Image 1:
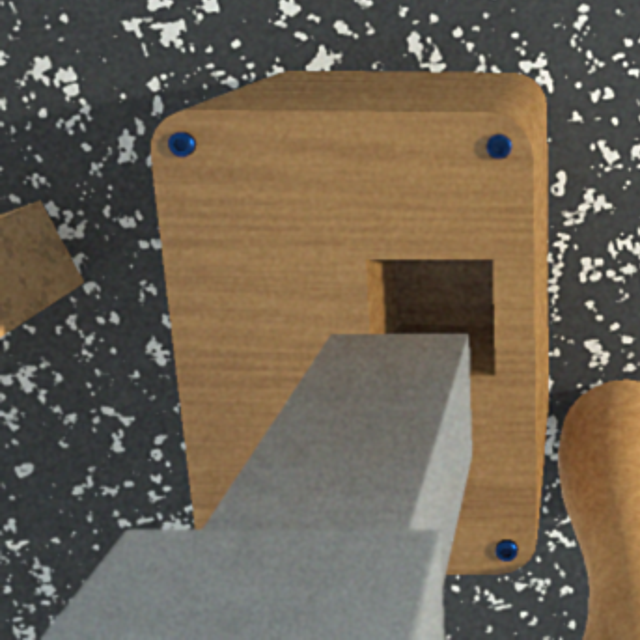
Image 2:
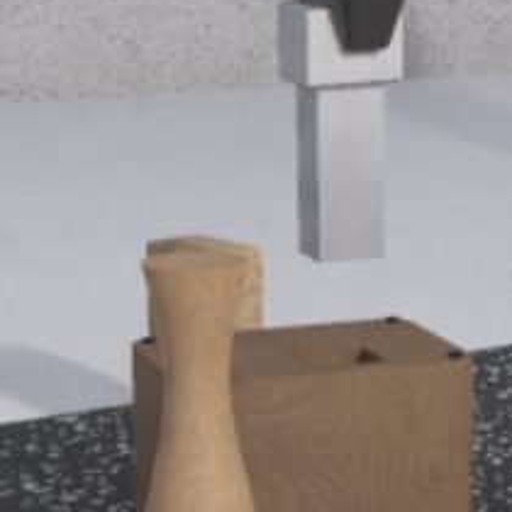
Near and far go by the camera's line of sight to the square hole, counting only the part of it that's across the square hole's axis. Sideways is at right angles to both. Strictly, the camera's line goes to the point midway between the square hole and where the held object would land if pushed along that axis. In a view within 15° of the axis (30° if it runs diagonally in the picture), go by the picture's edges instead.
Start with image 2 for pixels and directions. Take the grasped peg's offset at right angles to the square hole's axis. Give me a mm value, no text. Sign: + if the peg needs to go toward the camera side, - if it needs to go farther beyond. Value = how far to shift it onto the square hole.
-0.6

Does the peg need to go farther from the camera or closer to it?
Farther from the camera, by 0.6 mm.

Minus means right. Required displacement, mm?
0.8 mm

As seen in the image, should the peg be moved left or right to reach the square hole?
Left
